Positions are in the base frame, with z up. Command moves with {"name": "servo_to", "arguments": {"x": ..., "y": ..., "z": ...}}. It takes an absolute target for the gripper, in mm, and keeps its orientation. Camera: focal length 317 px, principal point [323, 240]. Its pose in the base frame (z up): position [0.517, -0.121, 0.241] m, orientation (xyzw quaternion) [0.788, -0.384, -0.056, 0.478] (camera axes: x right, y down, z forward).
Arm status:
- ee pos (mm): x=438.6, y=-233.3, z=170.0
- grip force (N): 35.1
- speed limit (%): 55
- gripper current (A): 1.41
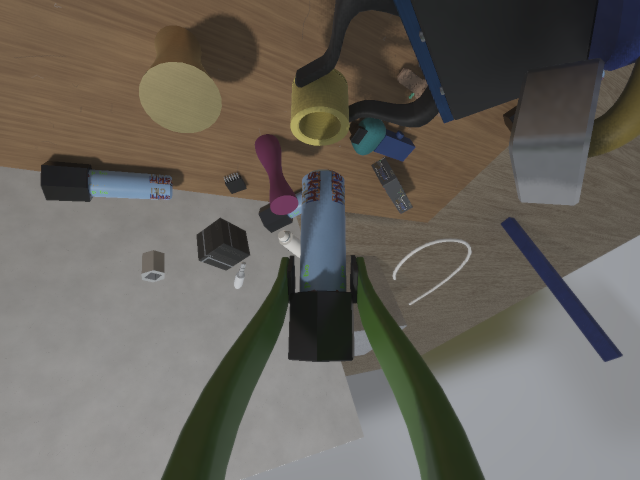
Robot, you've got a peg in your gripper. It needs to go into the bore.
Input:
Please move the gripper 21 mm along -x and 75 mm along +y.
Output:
{"name": "servo_to", "arguments": {"x": 417.6, "y": -158.3, "z": 170.0}}

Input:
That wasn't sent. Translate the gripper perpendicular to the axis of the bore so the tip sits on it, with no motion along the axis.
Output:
{"name": "servo_to", "arguments": {"x": 438.0, "y": -231.3, "z": 169.8}}
